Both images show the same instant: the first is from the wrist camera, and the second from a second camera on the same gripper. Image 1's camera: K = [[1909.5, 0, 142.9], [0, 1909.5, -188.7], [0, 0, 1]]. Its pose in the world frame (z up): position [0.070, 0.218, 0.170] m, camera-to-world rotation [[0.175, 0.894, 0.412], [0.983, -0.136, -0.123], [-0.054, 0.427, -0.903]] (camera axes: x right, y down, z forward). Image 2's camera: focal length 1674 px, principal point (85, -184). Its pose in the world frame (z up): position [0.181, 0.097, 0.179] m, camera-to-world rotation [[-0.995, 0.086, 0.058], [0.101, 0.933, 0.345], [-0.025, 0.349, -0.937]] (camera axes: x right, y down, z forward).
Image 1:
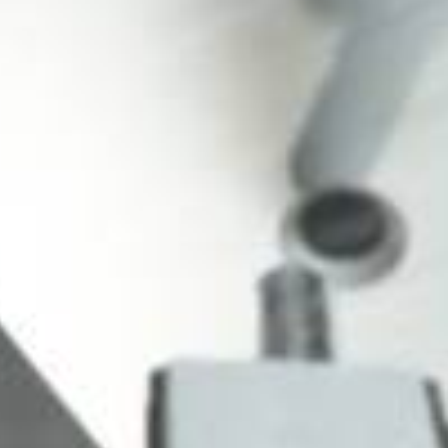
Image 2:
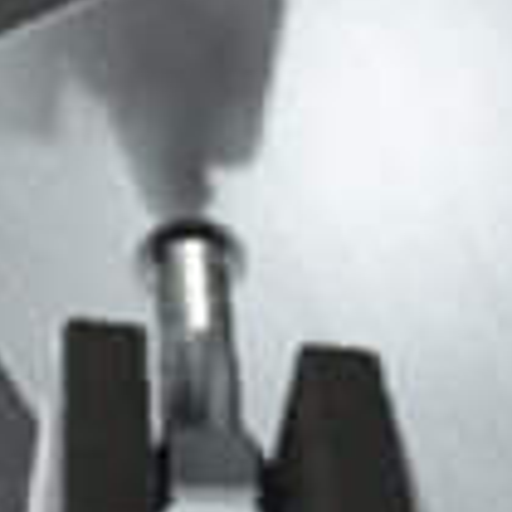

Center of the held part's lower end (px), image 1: (294, 293)
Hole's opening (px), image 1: (342, 238)
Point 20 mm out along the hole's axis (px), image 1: (352, 385)
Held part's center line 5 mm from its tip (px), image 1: (295, 329)
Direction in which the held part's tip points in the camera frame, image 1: [0.05, -0.43, 0.90]
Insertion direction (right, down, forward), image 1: [0.05, -0.43, 0.90]
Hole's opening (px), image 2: (190, 264)
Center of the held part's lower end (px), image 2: (192, 270)
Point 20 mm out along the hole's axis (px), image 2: (197, 385)
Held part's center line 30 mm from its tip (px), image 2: (204, 473)
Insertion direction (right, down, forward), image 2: [0.02, -0.35, 0.94]
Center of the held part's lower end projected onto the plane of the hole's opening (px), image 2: (190, 228)
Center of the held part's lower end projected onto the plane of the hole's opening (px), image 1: (293, 241)

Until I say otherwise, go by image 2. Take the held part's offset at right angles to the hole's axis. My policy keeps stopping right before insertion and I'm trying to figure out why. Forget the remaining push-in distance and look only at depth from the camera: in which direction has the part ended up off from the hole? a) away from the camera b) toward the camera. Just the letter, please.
b

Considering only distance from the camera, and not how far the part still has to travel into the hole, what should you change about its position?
Move it farther from the camera

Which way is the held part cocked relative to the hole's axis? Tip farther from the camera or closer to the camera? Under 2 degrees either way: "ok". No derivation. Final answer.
ok
